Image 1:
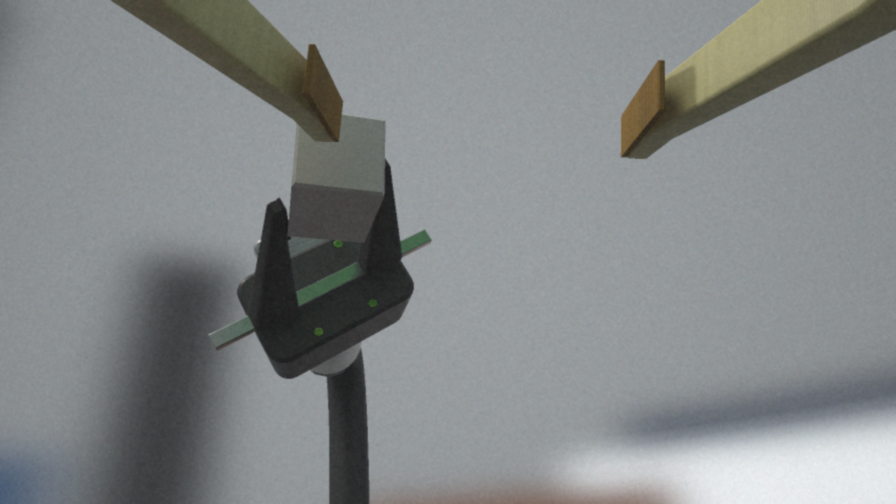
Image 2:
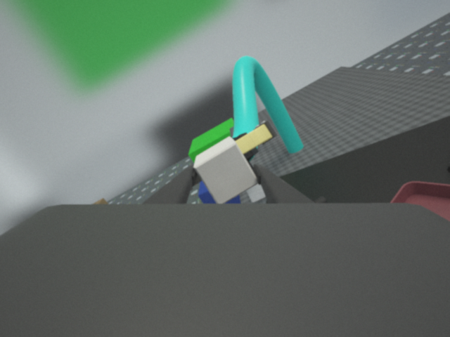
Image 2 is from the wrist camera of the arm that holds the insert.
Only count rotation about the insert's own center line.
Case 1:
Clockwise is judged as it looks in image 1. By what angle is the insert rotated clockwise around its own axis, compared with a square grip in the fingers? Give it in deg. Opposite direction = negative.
31
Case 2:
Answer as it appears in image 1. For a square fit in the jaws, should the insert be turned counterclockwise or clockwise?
counterclockwise
